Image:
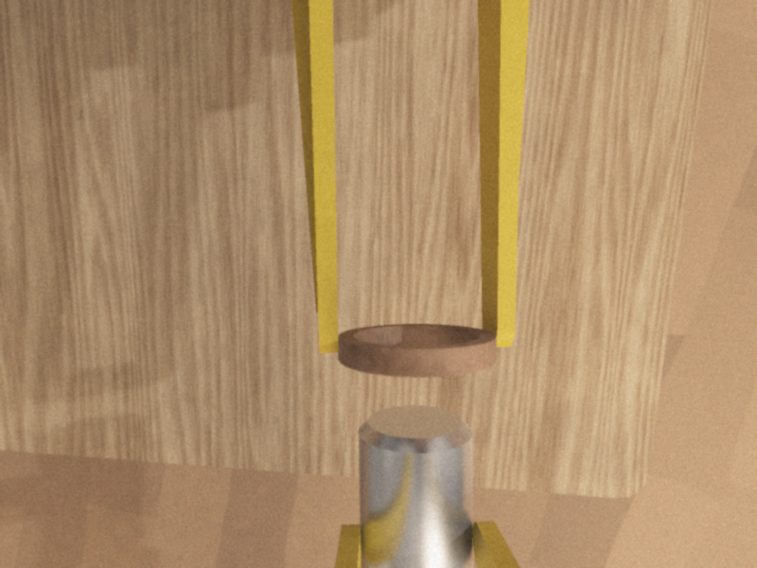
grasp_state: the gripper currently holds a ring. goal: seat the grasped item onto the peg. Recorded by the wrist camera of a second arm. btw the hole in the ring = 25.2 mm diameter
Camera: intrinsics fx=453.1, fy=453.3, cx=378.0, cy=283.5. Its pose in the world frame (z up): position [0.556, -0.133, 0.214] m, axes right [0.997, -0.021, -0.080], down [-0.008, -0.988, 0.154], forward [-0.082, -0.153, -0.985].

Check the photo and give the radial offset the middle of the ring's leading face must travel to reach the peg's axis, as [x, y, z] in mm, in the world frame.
[-0.4, -0.1, -1.2]
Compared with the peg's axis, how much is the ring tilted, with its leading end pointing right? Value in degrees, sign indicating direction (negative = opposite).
0
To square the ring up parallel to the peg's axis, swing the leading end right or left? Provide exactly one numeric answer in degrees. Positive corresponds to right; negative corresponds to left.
0
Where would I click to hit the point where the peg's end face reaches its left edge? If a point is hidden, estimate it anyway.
(368, 419)
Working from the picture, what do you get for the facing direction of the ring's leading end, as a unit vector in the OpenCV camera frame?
[0.01, 1.00, 0.05]
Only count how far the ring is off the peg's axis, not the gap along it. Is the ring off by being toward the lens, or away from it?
Toward the lens, 1 mm.
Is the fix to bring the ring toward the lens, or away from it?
Away from the lens, 1 mm.
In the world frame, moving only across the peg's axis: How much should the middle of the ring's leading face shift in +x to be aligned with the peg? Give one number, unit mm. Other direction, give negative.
0
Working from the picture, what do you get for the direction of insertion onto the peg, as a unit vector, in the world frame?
[0.00, -0.99, 0.11]
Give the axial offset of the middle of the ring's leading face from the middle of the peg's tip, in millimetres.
13
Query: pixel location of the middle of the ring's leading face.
(416, 358)
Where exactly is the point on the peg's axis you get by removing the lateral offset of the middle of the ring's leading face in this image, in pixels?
(414, 356)
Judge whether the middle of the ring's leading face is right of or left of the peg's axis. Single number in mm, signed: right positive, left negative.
0
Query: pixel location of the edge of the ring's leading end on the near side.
(416, 377)
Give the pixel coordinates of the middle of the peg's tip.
(414, 420)
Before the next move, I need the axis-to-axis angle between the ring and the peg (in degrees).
0
